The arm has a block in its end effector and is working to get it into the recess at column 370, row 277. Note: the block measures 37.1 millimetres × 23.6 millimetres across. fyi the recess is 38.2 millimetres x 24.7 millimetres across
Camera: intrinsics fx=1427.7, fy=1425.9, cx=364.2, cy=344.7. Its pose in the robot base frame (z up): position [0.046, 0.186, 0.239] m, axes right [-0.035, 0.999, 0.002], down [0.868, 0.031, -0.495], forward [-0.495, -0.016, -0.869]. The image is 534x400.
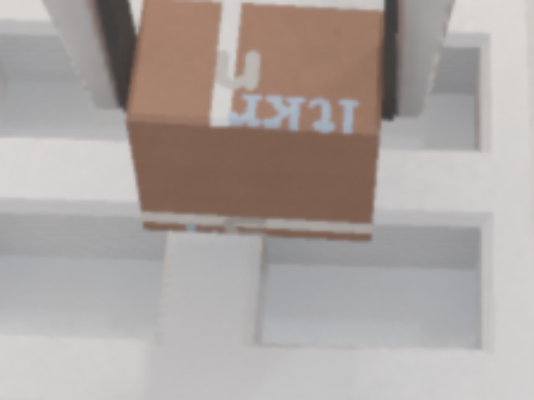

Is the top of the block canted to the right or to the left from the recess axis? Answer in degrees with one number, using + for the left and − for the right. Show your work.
Bottom at (262, 179)
30 mm back along its center line: (258, 63)
If it were straight, that would be at (250, 59)
The difference has a component of 8.1 px to the right
At about 6.71 px/mm, that's 8.1 / 6.71 = 1.2 mm
Its top leans asin(1.2 / 30) = 2° that way, so its bottom points to the left
=> -2

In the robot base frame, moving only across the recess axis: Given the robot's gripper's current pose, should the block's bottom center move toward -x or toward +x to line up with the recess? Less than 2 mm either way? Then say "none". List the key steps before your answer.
Move to the right ≈ 17.3 mm, along [-0.09, 1.00, 0.00]
Move further from the camera ≈ -13.1 mm, along [-1.00, -0.09, 0.00]
x: 17.3 × -0.09 + -13.1 × -1.0 = 11.5 mm
=> +x

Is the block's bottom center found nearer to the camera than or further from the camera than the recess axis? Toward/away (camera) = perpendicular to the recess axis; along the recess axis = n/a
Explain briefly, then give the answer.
Bottom at (262, 179), recess at (370, 277)
Gap along the axis ≈ 11.6 mm
Pushed straight in, it lands at (266, 219)
Its miss has a component of 63.1 px further from the camera
Scale that way ≈ 4.83 px/mm
Offset = 63.1 / 4.83 = 13.1 mm
=> further

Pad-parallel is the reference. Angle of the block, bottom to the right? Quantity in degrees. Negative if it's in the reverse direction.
-2

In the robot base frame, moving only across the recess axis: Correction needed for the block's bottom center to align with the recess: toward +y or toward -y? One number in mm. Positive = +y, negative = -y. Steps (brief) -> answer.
Move to the right ≈ 17.3 mm, along [-0.09, 1.00, 0.00]
Move further from the camera ≈ -13.1 mm, along [-1.00, -0.09, 0.00]
y: 17.3 × 1.0 + -13.1 × -0.09 = 18.5 mm
=> 18.5

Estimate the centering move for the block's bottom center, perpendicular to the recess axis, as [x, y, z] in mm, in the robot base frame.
[11.4, 18.4, 0.0]

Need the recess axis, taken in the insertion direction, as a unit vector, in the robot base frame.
[0.00, 0.00, -1.00]

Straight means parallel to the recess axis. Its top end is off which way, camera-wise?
Toward the camera.

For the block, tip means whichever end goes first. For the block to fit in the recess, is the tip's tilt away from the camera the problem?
Yes

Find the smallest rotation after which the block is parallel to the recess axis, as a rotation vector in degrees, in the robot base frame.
[2, -1, 0]

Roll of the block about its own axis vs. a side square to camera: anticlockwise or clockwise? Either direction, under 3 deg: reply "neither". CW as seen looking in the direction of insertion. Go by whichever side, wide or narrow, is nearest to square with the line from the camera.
clockwise

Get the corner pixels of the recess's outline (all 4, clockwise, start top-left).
(263, 214), (481, 221), (482, 343), (252, 336)

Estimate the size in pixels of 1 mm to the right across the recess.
5.9

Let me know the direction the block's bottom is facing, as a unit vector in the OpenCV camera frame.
[-0.04, 0.47, 0.88]

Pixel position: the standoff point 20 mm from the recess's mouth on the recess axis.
(370, 209)

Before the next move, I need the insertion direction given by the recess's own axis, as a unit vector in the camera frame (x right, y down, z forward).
[0.00, 0.50, 0.87]
